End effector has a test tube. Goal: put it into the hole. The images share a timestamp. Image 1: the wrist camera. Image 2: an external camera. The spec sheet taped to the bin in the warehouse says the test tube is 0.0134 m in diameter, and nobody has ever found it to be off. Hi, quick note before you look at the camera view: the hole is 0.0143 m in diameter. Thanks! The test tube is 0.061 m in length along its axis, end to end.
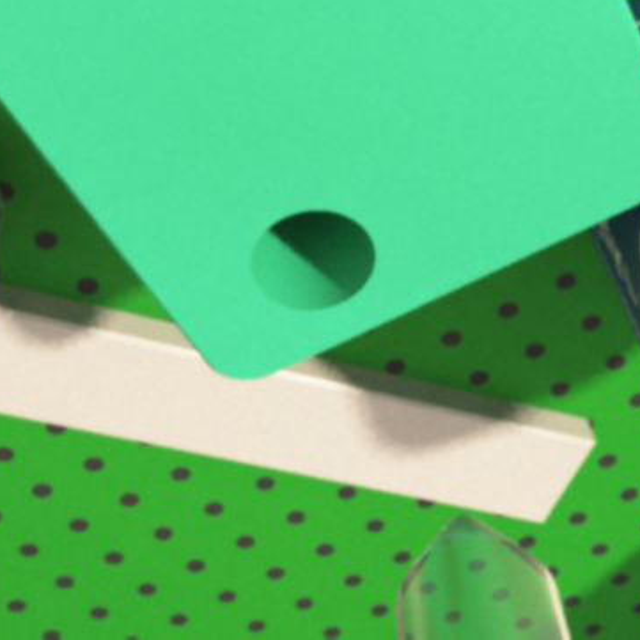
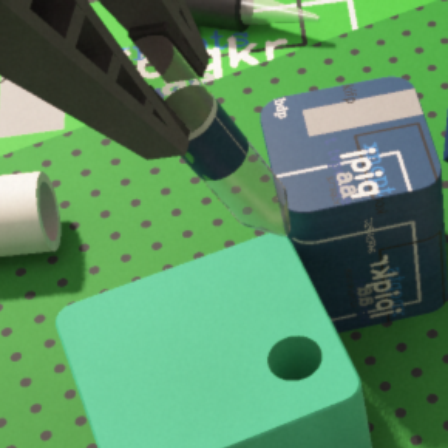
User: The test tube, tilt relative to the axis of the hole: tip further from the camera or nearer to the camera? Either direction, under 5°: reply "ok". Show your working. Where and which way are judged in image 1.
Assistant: If it were straight, the test tube would be seen about 50° from end-on
It's seen about 31° from end-on
Its rear end leans 50 - 31 = 19° nearer to the camera, so its tip points further from the camera
=> further
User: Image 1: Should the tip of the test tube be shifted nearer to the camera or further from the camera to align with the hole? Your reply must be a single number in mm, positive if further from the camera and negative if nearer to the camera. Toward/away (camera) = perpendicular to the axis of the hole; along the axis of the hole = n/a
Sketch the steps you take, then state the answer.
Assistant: Image 1: tip at (464, 530), hole at (313, 261)
Image 2: tip at (284, 230), hole at (294, 358)
Let g be the gap along the axis, d the offset away from image 1's camera, and s the offset to the right in image 1
s ≈ 9.6 mm
In image 1 it looks 26.2 mm out along the axis: 0.61 g + 0.79 d - 0.04 s = 26.2
In image 2 it looks 4.7 mm across the axis (right is positive): 0.99 d + 0.14 s = 4.7
Solving: g = 39.2 mm, d = 3.4 mm
=> -3.4
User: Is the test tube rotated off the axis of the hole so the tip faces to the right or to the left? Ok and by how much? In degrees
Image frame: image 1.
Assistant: 3° right
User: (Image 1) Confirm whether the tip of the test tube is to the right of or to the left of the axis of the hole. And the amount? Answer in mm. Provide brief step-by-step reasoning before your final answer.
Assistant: Tip at (464, 530), hole at (313, 261)
Gap along the axis ≈ 39.3 mm
Pushed straight in, it lands at (400, 267)
Its miss has a component of 83.7 px to the right
Scale that way ≈ 8.73 px/mm
Offset = 83.7 / 8.73 = 9.6 mm
=> 9.6 mm right
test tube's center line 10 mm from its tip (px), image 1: (474, 595)
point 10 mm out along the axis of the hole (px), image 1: (322, 317)
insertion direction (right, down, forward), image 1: [-0.12, -0.54, 0.83]
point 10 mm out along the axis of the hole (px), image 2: (289, 335)
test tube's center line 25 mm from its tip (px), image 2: (233, 169)
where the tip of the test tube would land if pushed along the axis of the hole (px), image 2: (305, 326)
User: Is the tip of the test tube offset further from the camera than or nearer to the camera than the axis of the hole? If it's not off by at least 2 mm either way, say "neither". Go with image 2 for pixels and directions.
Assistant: further
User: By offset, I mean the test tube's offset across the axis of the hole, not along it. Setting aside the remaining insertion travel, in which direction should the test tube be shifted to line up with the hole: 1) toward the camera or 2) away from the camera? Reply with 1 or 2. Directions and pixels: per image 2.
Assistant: 1
